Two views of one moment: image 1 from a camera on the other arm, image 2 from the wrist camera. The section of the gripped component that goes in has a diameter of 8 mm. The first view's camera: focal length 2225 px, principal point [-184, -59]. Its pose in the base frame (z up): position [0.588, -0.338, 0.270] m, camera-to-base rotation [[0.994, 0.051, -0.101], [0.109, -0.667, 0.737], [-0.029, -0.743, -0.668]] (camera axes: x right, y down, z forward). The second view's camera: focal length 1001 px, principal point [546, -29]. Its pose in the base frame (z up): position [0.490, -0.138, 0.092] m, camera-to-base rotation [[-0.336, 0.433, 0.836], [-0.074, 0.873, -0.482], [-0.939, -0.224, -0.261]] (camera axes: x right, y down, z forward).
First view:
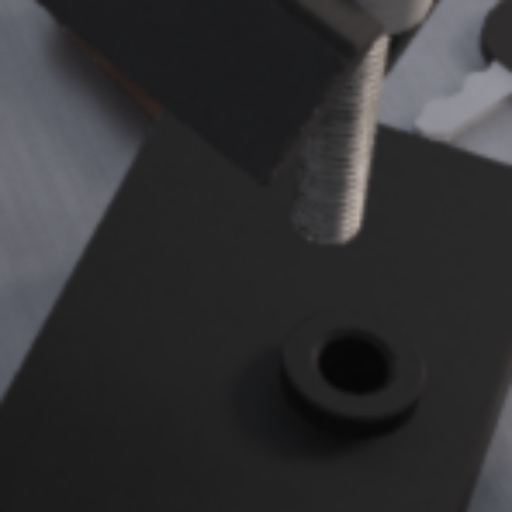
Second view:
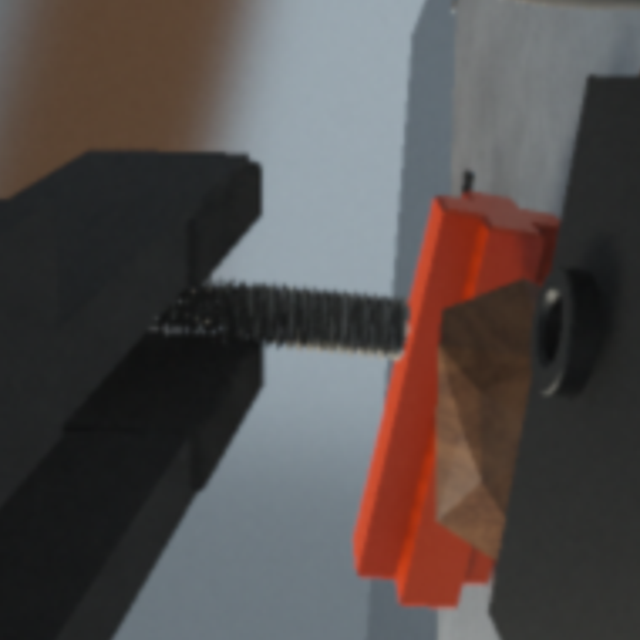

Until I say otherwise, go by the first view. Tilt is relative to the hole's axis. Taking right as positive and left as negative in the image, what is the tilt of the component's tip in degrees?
2°
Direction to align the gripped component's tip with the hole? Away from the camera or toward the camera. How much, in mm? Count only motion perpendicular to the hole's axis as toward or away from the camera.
2.2 mm toward
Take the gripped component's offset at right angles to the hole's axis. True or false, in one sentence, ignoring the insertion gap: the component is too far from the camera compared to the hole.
True, it is too far from the camera.
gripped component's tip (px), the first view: [325, 221]
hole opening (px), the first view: [354, 361]
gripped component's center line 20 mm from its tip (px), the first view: [343, 101]
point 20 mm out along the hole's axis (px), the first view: [376, 257]
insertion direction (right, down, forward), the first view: [0.03, 0.74, 0.67]
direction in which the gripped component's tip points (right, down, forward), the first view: [0.05, 0.76, 0.64]
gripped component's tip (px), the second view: [402, 328]
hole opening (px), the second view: [549, 328]
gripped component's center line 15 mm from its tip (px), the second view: [284, 316]
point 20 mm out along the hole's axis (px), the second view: [411, 309]
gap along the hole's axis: 21.9 mm
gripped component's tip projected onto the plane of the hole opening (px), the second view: [562, 350]
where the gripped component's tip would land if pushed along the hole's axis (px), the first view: [304, 335]
